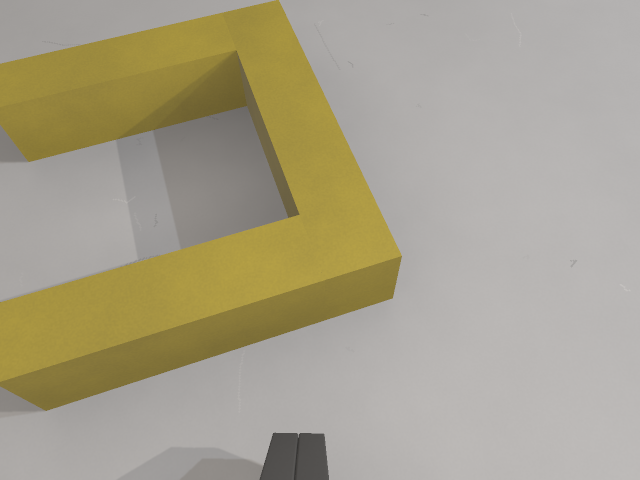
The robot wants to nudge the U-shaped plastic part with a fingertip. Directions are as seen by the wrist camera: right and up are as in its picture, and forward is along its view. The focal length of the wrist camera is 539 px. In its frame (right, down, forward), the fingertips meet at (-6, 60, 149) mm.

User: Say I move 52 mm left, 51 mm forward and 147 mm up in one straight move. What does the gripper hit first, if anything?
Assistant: The U-shaped plastic part

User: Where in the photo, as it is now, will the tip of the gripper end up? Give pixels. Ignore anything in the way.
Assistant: (165, 5)

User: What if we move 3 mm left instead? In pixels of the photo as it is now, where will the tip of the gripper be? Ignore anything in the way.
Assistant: (288, 455)
